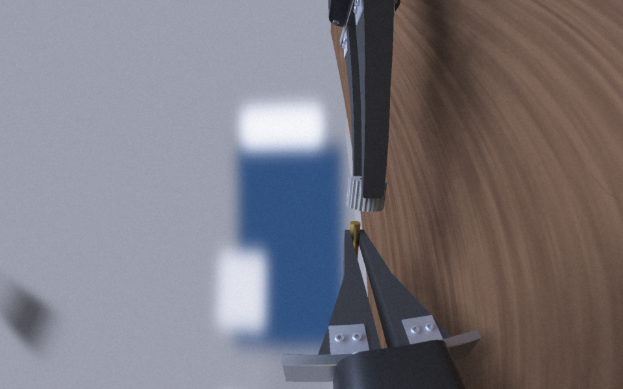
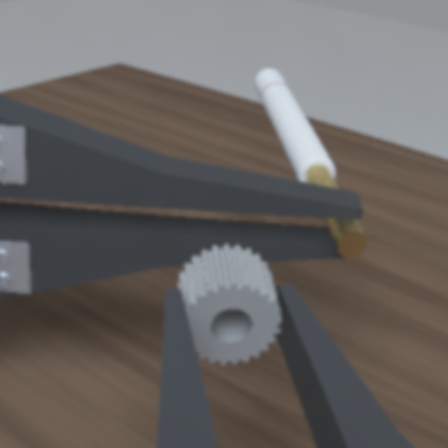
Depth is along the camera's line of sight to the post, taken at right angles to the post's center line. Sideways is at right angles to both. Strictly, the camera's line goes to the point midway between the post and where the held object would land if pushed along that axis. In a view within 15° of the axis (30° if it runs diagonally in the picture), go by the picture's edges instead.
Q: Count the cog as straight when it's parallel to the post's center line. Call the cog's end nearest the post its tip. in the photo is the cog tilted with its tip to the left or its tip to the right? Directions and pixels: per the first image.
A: left
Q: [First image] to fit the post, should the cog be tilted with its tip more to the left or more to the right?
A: right
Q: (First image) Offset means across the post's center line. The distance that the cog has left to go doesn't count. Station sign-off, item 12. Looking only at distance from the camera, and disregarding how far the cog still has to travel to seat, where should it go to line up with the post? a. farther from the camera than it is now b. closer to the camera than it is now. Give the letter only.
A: a
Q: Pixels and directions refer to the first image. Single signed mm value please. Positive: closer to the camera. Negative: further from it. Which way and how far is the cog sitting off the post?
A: 38.5
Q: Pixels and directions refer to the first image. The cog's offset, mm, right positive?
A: 5.9 mm
